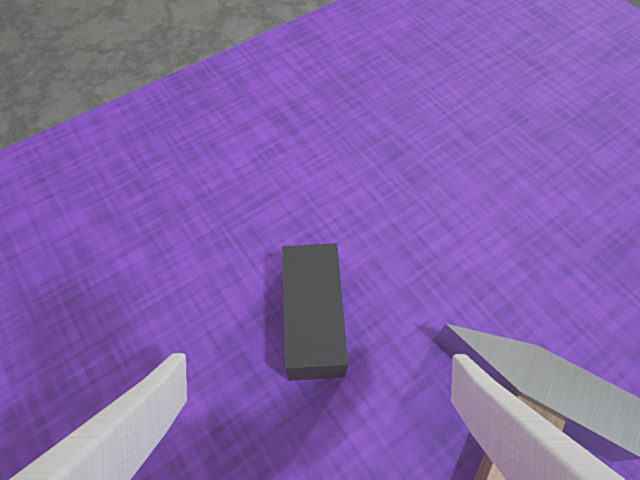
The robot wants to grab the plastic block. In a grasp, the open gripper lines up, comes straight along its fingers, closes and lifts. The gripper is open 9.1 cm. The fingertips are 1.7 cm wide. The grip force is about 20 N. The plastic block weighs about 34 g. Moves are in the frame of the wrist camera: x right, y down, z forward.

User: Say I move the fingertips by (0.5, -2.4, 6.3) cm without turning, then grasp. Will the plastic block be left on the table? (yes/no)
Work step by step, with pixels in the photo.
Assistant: Open fingertips: (235, 288) and (425, 289)
Their height above the table: 1.4 cm
Way in: clear.
The fingers overlap it by 1.9 cm from their tips.
Width at the pads: 2.7 cm
Once gripped, the pads press on it head-on.
Weight: about 34 g
Center of mass: (313, 310)
The pads can hold that.
Answer: no

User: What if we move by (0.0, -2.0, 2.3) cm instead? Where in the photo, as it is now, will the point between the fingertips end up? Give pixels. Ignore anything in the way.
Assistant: (319, 309)

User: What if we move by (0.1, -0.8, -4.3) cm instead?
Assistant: (323, 397)
